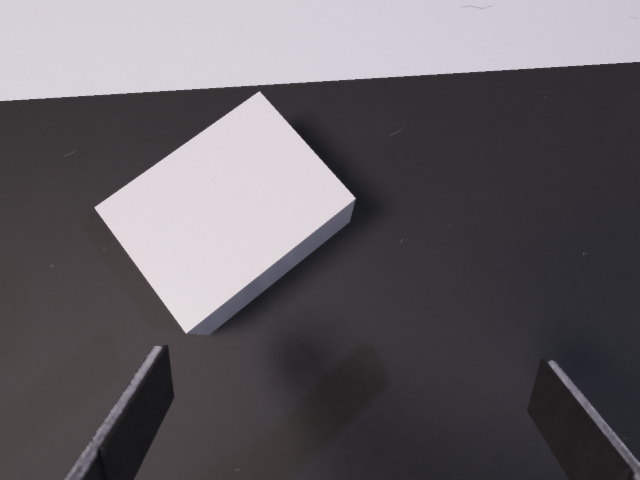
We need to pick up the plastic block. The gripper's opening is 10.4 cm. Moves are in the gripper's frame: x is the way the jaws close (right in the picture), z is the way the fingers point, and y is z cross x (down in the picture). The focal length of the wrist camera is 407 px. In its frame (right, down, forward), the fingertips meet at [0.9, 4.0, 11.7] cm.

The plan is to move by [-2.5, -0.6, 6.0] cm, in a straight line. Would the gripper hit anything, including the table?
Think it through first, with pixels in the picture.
Path of the gripper's tip: [352, 378] to [285, 268]
Height above the table: 5.5 cm to 0.9 cm
After 3.4 cm, a finger hits the plastic block at [164, 304].
Answer: Yes

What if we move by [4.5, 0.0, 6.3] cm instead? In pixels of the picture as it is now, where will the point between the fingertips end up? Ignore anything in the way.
[449, 284]
